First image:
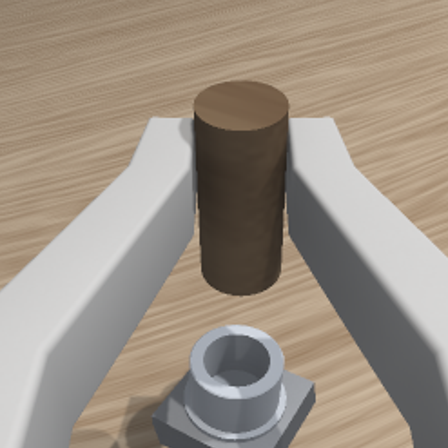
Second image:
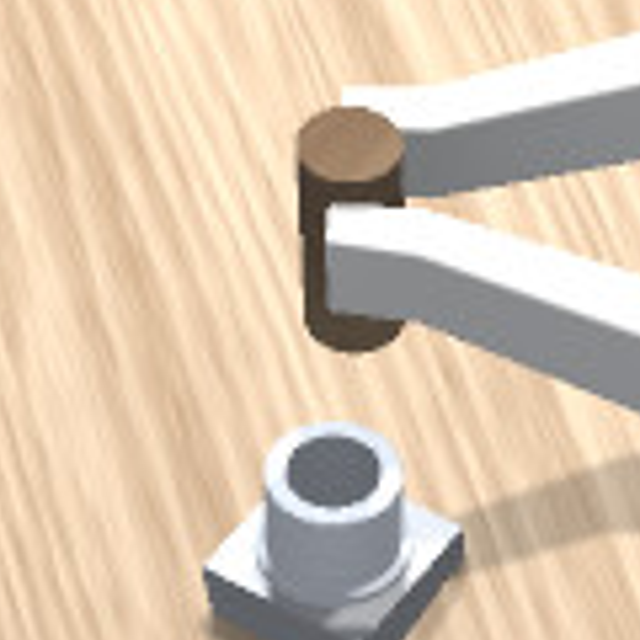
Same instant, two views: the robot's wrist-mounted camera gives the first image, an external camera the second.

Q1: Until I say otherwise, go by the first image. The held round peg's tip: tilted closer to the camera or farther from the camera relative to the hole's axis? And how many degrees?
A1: 1 degree closer
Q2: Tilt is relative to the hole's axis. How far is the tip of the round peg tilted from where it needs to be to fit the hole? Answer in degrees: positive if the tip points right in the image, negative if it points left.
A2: +2°
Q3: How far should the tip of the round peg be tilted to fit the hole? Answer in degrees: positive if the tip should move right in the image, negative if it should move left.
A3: -2°
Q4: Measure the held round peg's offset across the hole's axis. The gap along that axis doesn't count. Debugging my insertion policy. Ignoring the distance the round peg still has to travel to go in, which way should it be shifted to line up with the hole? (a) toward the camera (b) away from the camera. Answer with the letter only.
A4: b
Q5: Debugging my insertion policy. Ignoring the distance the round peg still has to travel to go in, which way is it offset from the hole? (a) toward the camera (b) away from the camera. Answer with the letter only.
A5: a
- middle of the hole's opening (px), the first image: [236, 359]
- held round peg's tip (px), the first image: [241, 266]
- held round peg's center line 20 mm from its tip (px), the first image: [241, 198]
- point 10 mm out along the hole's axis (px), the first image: [237, 338]
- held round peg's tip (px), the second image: [355, 315]
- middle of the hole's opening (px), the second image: [333, 471]
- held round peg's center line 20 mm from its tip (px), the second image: [352, 237]
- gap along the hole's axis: 41.9 mm
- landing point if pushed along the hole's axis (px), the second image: [355, 473]
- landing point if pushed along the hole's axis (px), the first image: [236, 371]
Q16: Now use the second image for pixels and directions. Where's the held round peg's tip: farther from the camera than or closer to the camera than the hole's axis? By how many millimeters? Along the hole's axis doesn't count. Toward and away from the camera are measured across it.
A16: 0.5 mm closer
